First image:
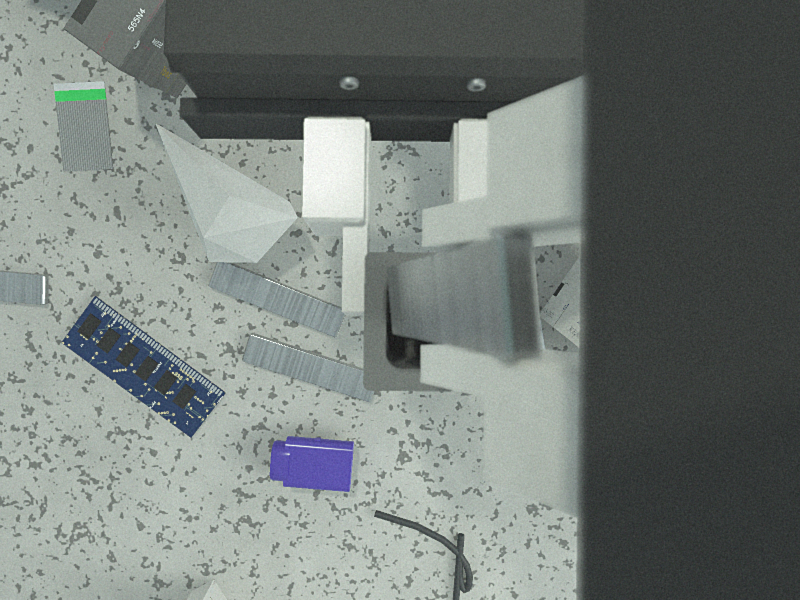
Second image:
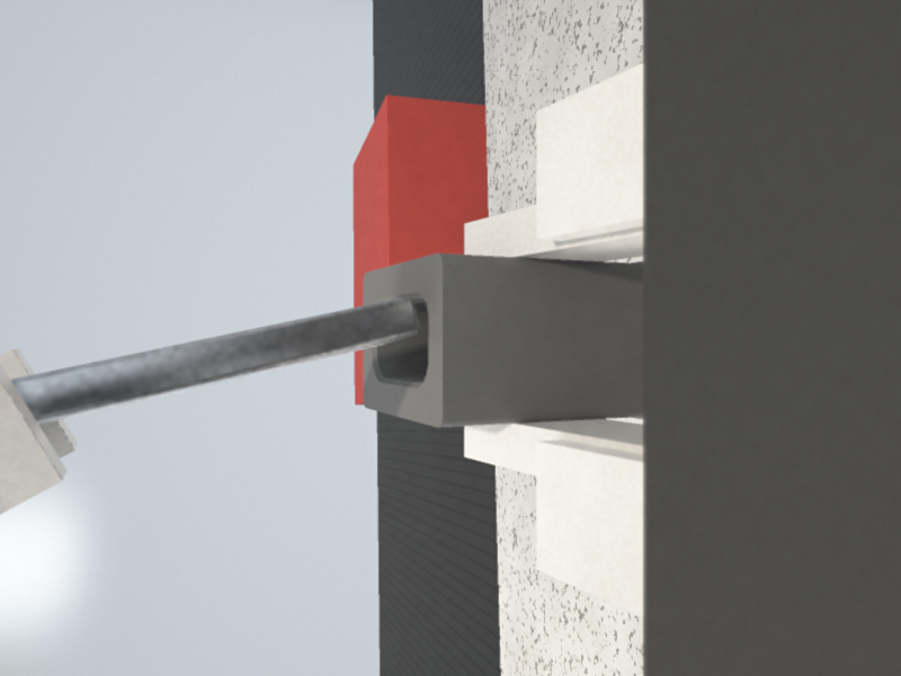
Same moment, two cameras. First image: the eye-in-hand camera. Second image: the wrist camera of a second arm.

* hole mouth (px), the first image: (410, 321)
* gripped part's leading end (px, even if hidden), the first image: (399, 300)
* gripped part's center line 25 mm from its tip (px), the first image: (423, 299)
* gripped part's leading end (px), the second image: (398, 321)
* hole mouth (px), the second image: (397, 340)
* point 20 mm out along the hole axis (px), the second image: (271, 340)
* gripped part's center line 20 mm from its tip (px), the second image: (268, 350)
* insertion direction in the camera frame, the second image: [0.91, 0.00, 0.41]
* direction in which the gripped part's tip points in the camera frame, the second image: [0.89, -0.21, 0.41]
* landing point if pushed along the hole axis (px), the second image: (410, 321)
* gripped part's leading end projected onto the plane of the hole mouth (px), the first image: (399, 300)

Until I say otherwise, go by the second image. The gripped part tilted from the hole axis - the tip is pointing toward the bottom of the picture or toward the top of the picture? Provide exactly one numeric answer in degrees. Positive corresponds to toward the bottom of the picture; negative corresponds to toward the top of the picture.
-12

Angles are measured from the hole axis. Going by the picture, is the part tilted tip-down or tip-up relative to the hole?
tip-up

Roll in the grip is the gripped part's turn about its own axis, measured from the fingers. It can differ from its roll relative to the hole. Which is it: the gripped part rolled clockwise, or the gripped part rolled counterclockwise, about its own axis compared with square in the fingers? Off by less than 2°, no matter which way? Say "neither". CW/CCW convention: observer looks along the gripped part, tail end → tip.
counterclockwise

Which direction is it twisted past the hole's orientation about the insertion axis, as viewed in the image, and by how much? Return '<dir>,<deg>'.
counterclockwise,6

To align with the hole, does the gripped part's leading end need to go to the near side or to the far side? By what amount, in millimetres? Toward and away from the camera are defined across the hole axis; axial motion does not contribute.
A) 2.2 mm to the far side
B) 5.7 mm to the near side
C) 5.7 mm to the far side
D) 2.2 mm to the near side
C

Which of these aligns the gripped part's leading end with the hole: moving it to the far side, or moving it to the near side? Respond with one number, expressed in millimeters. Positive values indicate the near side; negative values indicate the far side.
-5.7

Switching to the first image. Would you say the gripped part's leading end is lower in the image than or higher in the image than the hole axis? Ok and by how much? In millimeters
5.7 mm higher

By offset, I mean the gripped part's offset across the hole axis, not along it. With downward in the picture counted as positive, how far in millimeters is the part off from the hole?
-5.7 mm
